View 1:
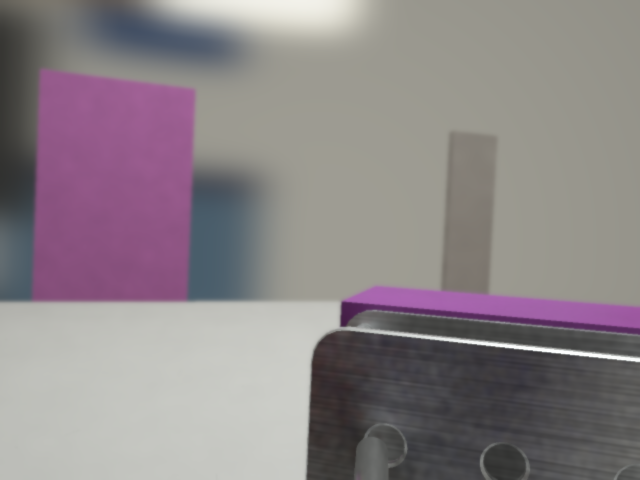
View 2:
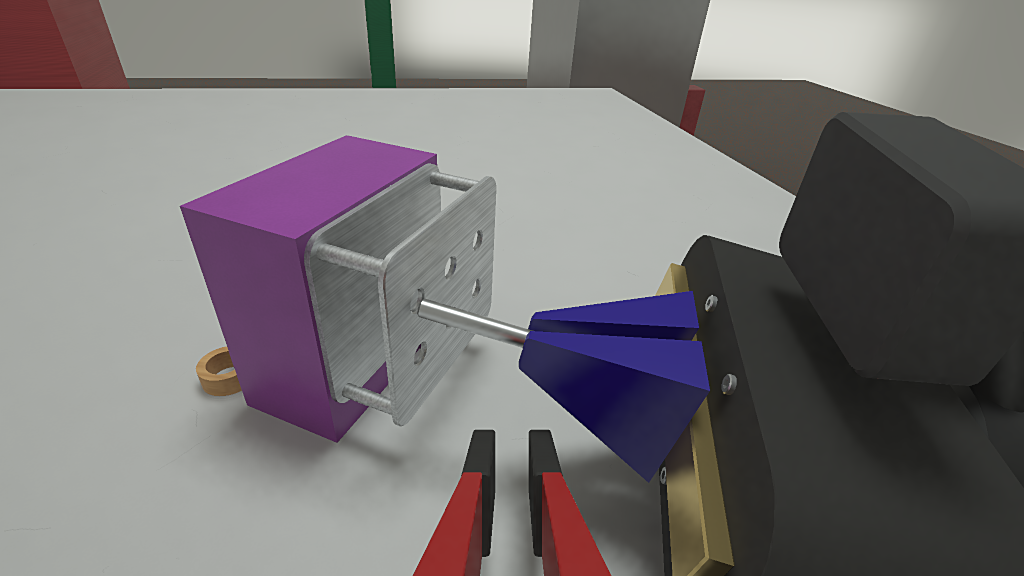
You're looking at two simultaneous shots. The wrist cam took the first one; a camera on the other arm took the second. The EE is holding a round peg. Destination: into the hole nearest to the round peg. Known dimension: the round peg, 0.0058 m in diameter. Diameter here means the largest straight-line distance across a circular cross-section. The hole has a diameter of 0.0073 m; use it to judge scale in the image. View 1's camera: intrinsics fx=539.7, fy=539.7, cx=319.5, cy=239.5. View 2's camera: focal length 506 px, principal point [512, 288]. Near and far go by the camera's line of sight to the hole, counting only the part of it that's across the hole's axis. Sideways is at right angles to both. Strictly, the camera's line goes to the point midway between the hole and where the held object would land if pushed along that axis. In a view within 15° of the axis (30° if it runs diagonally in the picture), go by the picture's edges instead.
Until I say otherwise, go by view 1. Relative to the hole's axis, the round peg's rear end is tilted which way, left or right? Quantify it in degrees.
Right, 14 deg
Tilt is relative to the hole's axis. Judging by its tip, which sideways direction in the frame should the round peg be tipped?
Right
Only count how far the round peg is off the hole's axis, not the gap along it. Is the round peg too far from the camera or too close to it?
Too far from the camera, by 1 mm.
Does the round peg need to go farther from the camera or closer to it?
Closer to the camera, by 1 mm.
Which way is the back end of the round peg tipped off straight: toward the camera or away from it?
The back end is tipped away from the camera.
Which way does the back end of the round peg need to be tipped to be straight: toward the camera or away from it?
The back end needs to be tipped toward the camera.
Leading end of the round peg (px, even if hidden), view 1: [372, 449]
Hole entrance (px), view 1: [385, 445]
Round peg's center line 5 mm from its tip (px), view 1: [371, 465]
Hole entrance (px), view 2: [417, 300]
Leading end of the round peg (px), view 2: [419, 307]
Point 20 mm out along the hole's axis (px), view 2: [477, 319]
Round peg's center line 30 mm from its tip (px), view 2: [515, 335]
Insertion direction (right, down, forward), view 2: [-0.92, -0.26, 0.28]
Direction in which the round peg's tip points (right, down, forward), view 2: [-0.96, -0.28, 0.03]
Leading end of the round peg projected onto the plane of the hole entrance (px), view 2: [414, 305]
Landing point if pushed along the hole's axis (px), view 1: [374, 445]
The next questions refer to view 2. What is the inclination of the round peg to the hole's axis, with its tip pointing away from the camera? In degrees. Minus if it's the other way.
-15
